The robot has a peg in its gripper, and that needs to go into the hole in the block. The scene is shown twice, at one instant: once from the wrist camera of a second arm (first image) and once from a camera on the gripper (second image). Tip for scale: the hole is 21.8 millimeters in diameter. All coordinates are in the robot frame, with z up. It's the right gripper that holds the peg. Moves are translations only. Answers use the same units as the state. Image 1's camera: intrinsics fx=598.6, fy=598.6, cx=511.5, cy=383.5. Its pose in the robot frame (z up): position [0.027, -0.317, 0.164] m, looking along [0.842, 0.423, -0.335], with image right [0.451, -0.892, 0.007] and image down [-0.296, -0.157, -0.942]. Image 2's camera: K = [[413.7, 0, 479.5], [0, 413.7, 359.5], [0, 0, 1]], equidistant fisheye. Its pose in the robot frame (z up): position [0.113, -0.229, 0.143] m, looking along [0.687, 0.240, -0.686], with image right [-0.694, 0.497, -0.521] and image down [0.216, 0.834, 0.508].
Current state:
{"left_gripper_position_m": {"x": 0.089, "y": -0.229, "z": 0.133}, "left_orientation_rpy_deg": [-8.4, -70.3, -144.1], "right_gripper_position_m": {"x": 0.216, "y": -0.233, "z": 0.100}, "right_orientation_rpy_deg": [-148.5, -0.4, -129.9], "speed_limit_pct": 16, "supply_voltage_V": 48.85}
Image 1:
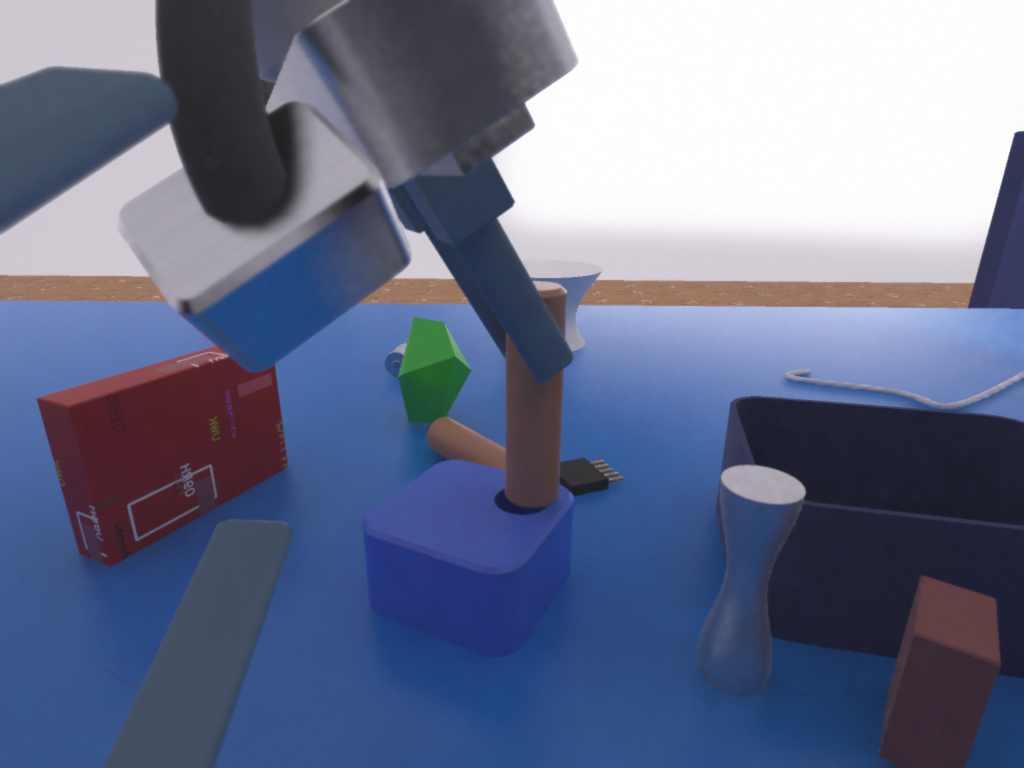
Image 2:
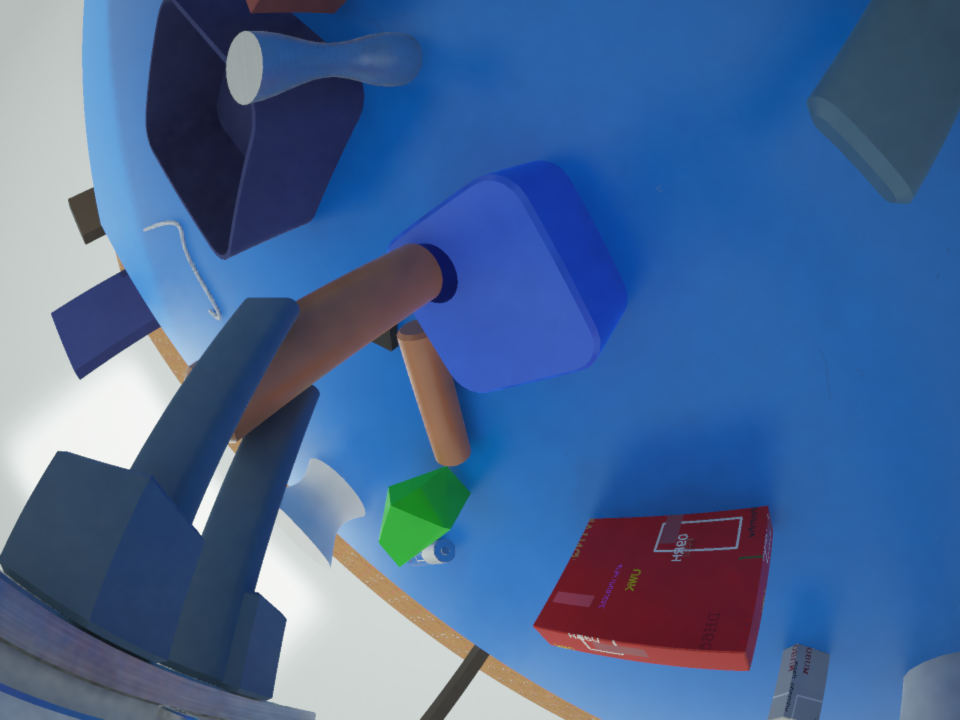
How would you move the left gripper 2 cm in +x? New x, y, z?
{"x": 0.109, "y": -0.229, "z": 0.133}

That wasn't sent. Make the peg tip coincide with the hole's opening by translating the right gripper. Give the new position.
{"x": 0.213, "y": -0.230, "z": 0.100}
